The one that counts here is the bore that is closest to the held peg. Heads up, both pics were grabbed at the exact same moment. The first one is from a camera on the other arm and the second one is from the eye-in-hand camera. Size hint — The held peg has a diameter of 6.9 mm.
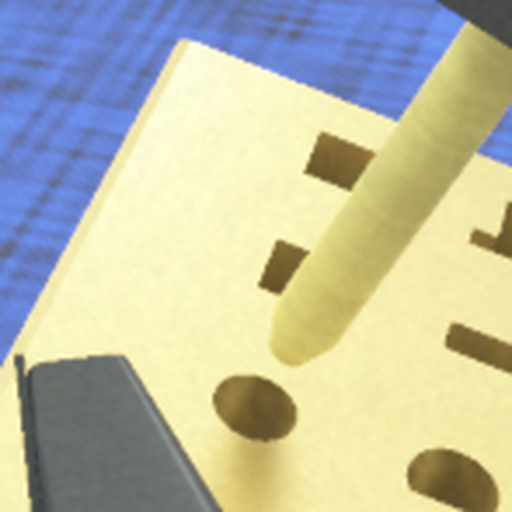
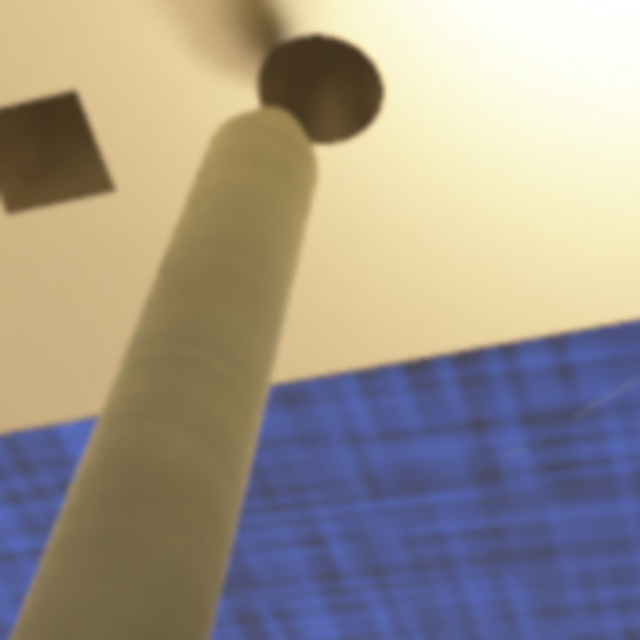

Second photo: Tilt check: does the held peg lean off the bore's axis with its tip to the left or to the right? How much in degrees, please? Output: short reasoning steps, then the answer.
Tip at [270, 136]
30 mm back along its center line: [180, 421]
If it were straight, that would be at [246, 512]
The difference has a component of 68.9 px to the left
At about 22.45 px/mm, that's 68.9 / 22.45 = 3.1 mm
Its back end leans asin(3.1 / 30) = 6° that way, so its tip points to the right
=> Right, 6°
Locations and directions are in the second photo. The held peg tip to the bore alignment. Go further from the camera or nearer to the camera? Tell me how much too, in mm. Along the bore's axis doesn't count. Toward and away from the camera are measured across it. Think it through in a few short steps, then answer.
The second photo: tip at [270, 136], bore at [320, 90]
The first photo: tip at [287, 351], bore at [255, 407]
Let g be the gap along the axis, d the offset away from the second photo's camera, and s the offset to the right in the second photo
s ≈ -3.0 mm
In the second photo it looks 3.0 mm out along the axis: 0.52 g + 0.85 d + 0.02 s = 3.0
In the first photo it looks 0.7 mm across the axis (right is positive): -0.95 d - 0.32 s = 0.7
Solving: g = 5.4 mm, d = 0.3 mm
=> Nearer, 0.3 mm
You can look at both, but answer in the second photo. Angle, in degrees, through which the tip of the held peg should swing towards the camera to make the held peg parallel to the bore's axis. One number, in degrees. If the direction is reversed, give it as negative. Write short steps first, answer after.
If it were straight, the held peg would be seen about 33° from end-on
It's seen about 26° from end-on
Its back end leans 33 - 26 = 7° nearer to the camera, so its tip points further from the camera
=> 7
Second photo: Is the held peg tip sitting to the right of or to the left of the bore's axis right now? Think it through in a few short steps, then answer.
Tip at [270, 136], bore at [320, 90]
Gap along the axis ≈ 5.5 mm
Pushed straight in, it lands at [273, 89]
Its miss has a component of 46.4 px to the left
Scale that way ≈ 15.34 px/mm
Offset = 46.4 / 15.34 = 3.0 mm
=> Left
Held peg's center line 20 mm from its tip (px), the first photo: [389, 205]
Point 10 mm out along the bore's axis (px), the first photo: [285, 334]
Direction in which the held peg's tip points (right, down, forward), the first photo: [-0.43, 0.66, 0.61]
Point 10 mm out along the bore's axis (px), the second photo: [319, 179]
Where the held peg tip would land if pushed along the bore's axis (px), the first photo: [271, 389]
